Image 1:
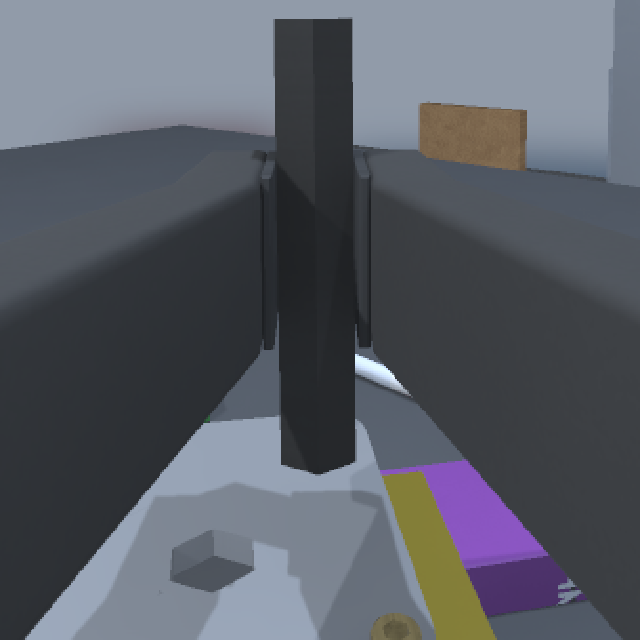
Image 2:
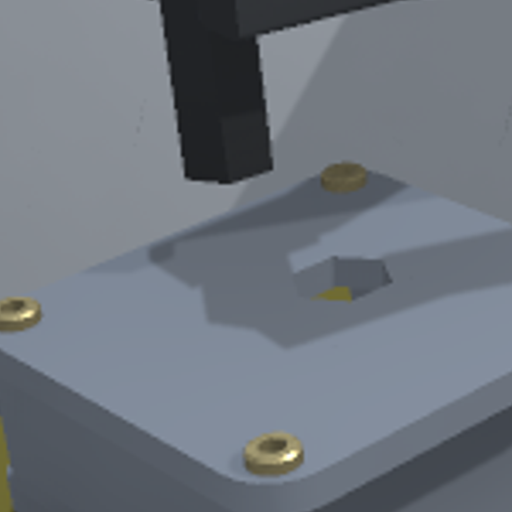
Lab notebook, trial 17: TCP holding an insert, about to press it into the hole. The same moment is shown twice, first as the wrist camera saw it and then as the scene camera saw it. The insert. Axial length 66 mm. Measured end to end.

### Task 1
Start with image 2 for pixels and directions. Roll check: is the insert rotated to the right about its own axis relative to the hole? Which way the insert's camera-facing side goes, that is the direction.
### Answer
no
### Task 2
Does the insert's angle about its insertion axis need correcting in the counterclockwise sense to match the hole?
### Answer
Yes.
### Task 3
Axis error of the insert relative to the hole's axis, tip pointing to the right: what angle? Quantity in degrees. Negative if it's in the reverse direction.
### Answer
0.1
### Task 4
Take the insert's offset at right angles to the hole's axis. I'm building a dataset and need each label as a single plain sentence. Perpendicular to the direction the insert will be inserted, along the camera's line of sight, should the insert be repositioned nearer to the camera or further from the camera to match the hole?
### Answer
It should be repositioned nearer to the camera.
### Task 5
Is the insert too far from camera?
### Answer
Yes
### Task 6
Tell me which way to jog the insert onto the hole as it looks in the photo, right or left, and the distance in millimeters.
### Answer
Right, 12.6 millimeters
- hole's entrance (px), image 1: (212, 559)
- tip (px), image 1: (318, 451)
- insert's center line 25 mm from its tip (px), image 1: (316, 292)
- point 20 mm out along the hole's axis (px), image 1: (210, 428)
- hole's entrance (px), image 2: (341, 278)
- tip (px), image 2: (228, 164)
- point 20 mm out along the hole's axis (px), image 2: (325, 134)
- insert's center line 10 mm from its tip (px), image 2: (219, 92)
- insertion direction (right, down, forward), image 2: [0.05, 0.89, 0.46]
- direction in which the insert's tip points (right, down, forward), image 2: [0.05, 0.89, 0.46]
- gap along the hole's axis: 12.8 mm
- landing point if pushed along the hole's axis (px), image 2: (240, 253)
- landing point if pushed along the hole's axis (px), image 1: (319, 530)
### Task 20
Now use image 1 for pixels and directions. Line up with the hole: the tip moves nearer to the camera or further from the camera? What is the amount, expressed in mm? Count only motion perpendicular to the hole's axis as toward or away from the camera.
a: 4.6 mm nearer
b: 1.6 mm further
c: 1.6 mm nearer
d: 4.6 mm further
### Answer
a
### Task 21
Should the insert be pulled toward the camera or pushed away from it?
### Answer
pulled
